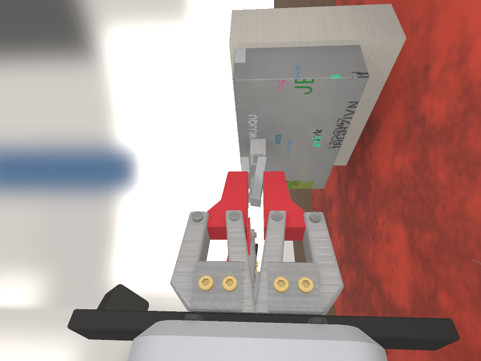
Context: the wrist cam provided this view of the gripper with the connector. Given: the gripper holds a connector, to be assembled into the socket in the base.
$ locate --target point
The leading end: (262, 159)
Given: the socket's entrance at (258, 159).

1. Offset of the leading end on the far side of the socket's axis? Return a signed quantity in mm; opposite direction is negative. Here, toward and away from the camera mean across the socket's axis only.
-3.6
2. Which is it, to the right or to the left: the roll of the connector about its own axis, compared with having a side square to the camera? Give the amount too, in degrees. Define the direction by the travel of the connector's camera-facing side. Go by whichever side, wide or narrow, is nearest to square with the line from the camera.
Unclear from this view: probably between 16° left and 16° right. A closer look or another angle would help.
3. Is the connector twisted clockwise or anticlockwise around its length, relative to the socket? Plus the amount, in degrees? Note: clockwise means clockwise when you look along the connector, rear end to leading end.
Hard to tell from this view: probably between 23° clockwise and 9° anticlockwise. A closer look or another angle would help.
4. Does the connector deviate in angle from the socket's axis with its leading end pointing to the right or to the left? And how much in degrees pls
9° right
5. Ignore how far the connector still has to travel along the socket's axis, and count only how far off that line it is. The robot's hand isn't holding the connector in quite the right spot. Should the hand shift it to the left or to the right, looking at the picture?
It should shift it to the left.
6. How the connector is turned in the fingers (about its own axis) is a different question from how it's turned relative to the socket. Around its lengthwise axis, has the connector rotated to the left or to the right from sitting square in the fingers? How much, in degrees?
Can't tell exactly from this view: somewhere between 11° left and 20° right. A closer look or another angle would help.
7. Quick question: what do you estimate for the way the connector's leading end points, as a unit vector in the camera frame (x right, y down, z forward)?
[0.18, -0.87, 0.47]
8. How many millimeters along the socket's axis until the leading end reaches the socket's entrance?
2.7 mm
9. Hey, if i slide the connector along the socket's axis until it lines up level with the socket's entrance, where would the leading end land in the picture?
(262, 155)
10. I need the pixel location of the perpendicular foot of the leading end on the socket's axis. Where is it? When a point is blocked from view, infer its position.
(258, 163)
